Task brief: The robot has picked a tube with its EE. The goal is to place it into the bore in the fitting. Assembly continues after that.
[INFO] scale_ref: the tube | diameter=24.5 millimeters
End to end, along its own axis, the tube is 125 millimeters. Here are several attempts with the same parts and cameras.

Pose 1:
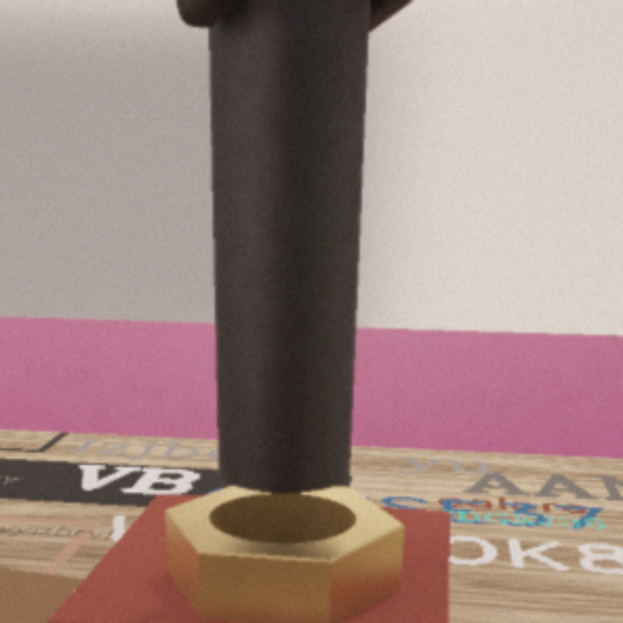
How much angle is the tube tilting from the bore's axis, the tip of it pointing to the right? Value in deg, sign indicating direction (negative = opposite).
0

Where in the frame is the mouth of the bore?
(282, 516)

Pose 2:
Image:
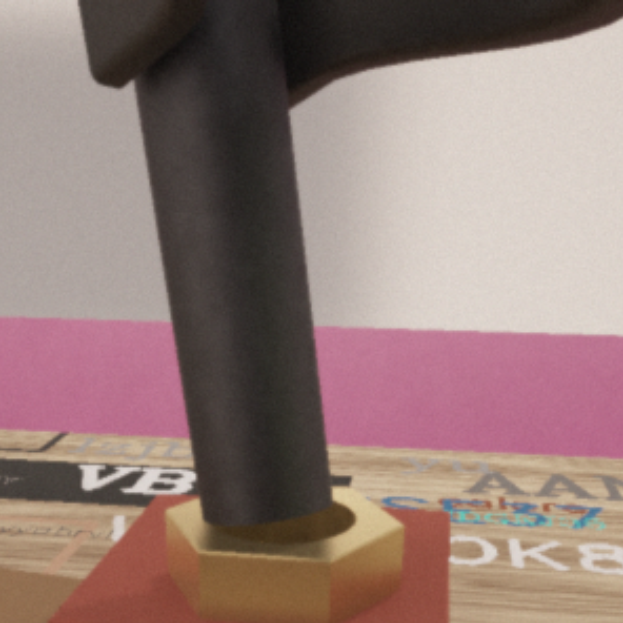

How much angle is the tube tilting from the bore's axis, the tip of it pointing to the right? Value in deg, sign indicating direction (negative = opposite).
+8

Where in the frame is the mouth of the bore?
(282, 516)

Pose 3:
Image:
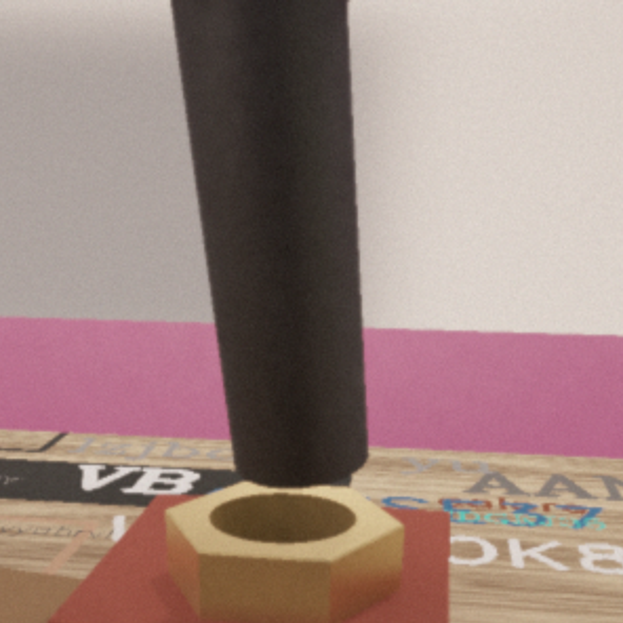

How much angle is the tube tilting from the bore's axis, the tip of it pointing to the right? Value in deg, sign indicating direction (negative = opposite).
+6

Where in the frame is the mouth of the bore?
(282, 516)

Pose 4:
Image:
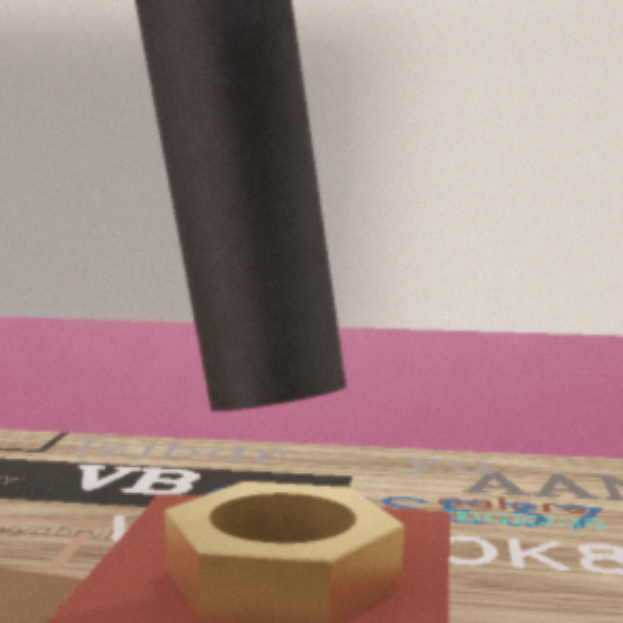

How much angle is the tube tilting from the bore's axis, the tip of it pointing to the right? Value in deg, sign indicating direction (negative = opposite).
+10

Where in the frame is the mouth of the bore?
(282, 516)

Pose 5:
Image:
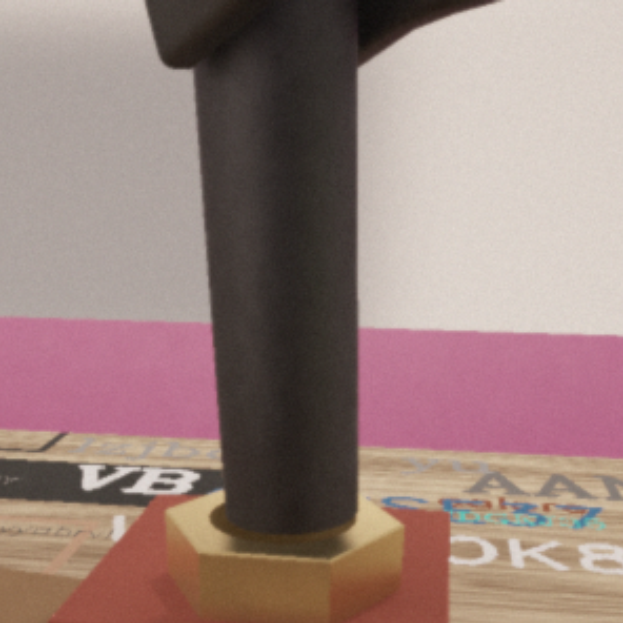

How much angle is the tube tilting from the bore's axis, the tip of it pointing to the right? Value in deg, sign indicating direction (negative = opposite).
+3

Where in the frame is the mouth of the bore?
(282, 516)

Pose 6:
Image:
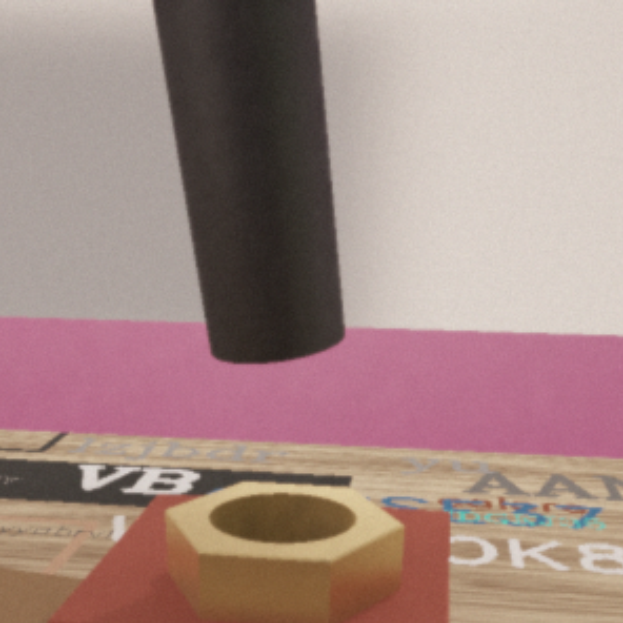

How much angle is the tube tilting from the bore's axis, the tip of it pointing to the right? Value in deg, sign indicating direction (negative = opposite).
+8

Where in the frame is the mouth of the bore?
(282, 516)

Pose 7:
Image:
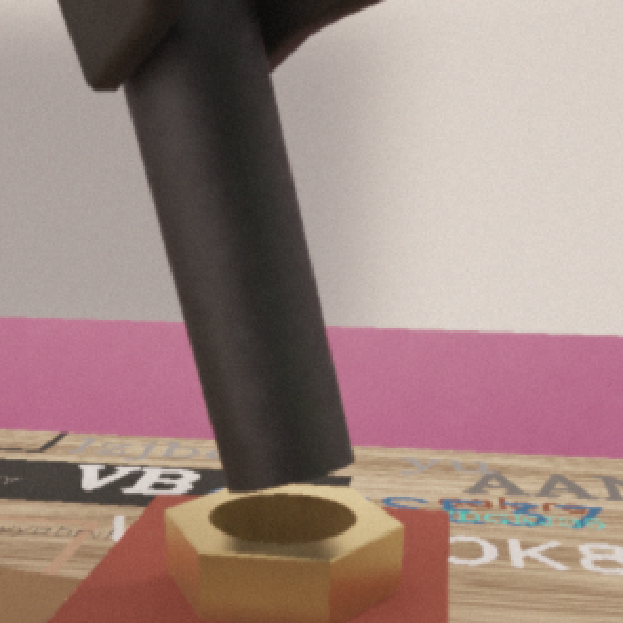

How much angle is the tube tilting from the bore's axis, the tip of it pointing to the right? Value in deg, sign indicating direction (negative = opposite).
+14

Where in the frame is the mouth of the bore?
(282, 516)

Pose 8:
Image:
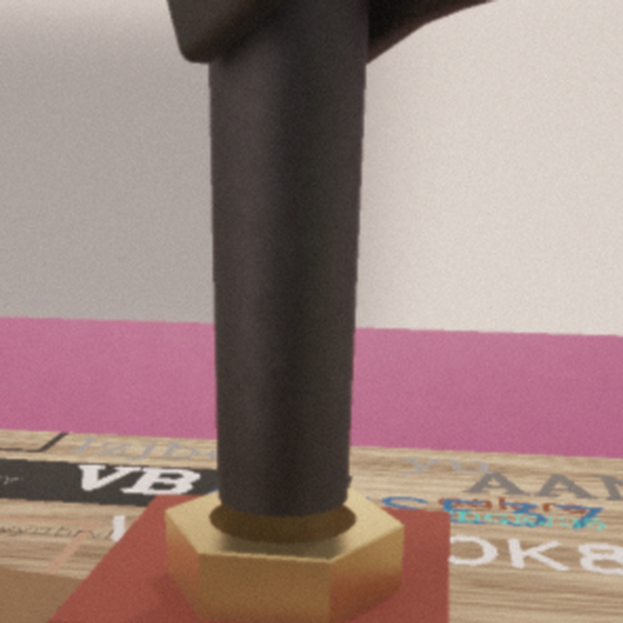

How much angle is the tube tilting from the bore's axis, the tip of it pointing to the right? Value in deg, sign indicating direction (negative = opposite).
0

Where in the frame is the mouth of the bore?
(282, 516)
